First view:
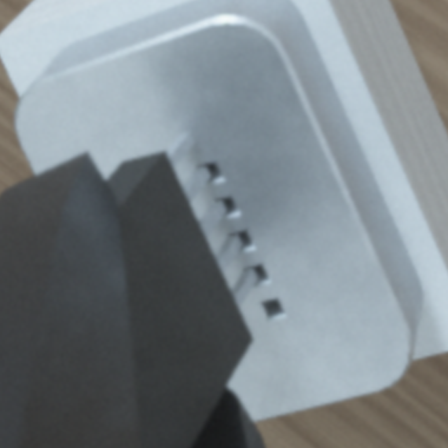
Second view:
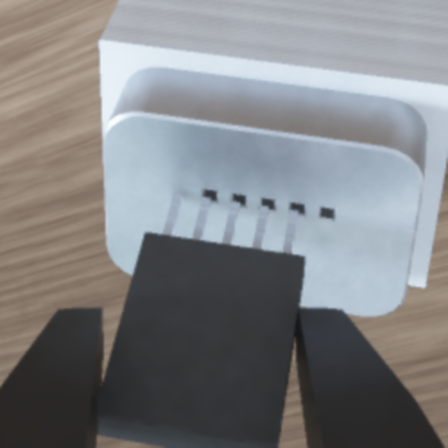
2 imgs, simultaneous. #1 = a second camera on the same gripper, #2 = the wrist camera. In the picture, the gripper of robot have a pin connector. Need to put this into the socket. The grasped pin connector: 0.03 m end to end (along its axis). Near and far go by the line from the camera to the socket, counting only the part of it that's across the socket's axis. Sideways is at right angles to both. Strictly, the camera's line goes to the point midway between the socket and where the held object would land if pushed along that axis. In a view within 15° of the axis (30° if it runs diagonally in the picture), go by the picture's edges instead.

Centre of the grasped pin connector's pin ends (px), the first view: x=219, y=206
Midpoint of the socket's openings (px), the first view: x=241, y=241
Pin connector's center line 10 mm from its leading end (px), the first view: x=177, y=265
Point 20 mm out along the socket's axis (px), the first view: x=189, y=361
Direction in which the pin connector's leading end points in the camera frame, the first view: [0.41, -0.32, 0.85]
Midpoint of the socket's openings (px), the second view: x=268, y=205
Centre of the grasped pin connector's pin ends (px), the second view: x=235, y=204
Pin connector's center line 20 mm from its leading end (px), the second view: x=203, y=351
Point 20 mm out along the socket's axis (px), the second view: x=238, y=332
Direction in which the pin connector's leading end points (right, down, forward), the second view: [0.20, -0.67, 0.72]
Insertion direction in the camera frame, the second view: [0.22, -0.53, 0.82]
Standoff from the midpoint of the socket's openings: 0.3 mm
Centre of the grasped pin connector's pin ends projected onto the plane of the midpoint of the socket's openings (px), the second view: x=235, y=202
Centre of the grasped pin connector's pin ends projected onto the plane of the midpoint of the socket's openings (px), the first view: x=220, y=205
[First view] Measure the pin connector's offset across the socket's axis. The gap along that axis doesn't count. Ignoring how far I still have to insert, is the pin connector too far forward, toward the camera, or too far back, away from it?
It's too far forward.
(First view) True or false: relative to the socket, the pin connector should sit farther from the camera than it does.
True
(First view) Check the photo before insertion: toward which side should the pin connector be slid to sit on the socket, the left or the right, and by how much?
The right, 3.1 mm
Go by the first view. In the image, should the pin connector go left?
No
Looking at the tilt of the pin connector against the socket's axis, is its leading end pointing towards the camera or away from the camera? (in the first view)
Towards
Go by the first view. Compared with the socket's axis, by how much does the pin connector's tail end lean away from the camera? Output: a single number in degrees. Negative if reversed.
7
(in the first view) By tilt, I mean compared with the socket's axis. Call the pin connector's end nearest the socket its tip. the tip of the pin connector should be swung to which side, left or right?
left
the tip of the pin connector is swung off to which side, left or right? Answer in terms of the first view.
right
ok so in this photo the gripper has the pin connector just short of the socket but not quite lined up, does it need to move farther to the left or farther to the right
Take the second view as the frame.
farther to the right
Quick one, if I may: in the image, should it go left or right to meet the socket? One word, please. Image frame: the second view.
right
